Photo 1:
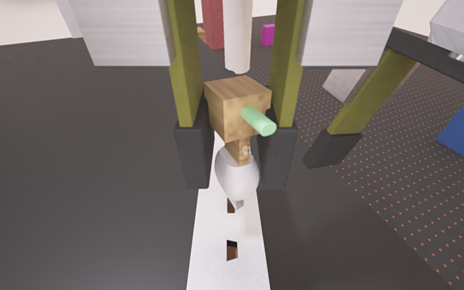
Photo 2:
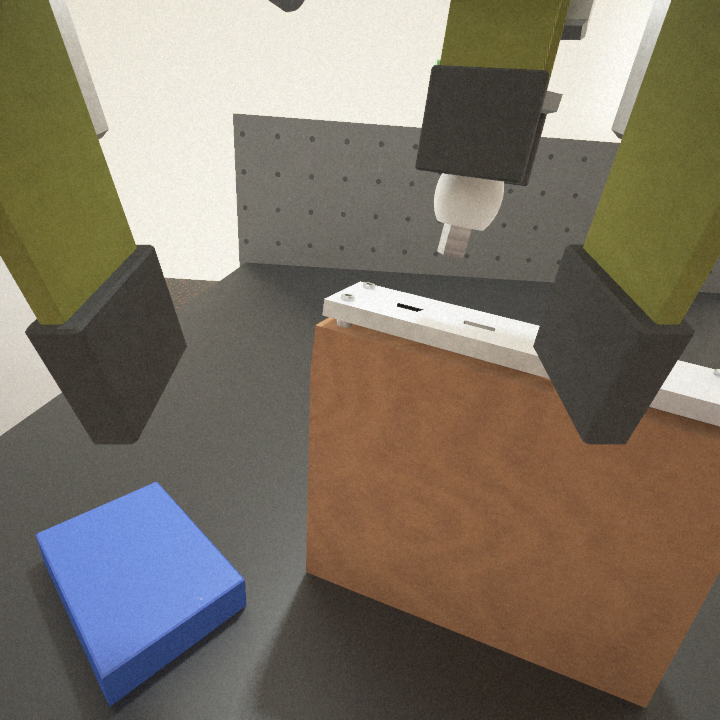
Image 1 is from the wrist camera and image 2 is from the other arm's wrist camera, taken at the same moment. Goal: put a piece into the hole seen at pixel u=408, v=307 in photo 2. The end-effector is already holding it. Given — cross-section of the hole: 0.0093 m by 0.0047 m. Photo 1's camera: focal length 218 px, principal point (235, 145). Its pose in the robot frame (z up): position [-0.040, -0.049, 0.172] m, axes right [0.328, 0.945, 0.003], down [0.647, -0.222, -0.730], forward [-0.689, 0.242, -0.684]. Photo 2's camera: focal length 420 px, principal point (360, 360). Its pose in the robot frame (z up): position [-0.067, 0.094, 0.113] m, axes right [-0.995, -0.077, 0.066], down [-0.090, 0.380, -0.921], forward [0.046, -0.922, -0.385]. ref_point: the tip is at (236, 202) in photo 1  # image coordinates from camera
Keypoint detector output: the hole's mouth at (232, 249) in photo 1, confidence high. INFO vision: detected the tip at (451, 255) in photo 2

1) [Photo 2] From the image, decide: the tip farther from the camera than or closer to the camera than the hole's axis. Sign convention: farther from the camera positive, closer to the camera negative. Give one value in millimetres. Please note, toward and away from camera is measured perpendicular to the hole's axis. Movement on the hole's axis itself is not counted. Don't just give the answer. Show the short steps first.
Photo 2: tip at (451, 255), hole at (408, 307)
Photo 1: tip at (236, 202), hole at (232, 249)
Let g be the gap along the axis, d the offset away from photo 2's camera, and s the offset to the right in photo 2
s ≈ 9.1 mm
In photo 2 it looks 17.1 mm out along the axis: 0.96 g + 0.28 d - 0.01 s = 17.1
In photo 1 it looks 2.0 mm across the axis (right is positive): -0.98 d - 0.18 s = 2.0
Solving: g = 19.0 mm, d = -3.7 mm
So: -3.7
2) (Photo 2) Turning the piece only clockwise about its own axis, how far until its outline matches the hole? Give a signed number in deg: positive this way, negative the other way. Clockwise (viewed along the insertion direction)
24
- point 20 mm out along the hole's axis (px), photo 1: (231, 222)
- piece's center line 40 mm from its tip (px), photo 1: (236, 111)
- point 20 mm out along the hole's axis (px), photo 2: (422, 244)
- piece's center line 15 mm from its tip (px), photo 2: (466, 201)
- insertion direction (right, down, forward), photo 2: [-0.15, 0.90, 0.41]
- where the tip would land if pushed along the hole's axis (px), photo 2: (436, 316)
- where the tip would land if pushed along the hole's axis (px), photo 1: (236, 228)
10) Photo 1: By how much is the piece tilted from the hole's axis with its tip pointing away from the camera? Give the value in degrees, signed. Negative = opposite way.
-2
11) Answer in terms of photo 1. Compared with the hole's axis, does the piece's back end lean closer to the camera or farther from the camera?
farther
